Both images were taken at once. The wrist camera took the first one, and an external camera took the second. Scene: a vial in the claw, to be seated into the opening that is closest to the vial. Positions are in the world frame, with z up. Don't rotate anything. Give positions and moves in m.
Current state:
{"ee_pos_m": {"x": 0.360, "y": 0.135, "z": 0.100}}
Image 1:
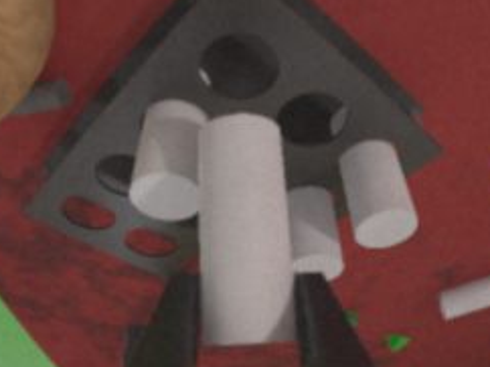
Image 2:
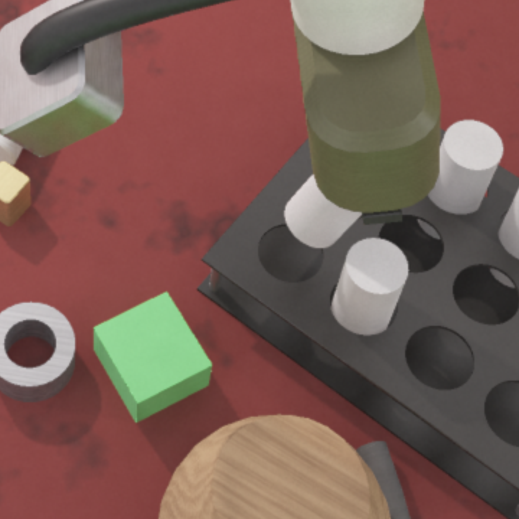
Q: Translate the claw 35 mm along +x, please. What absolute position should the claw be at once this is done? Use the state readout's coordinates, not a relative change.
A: {"x": 0.395, "y": 0.135, "z": 0.100}

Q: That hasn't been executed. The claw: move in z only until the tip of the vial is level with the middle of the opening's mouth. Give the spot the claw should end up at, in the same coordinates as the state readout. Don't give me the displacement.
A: {"x": 0.360, "y": 0.135, "z": 0.073}
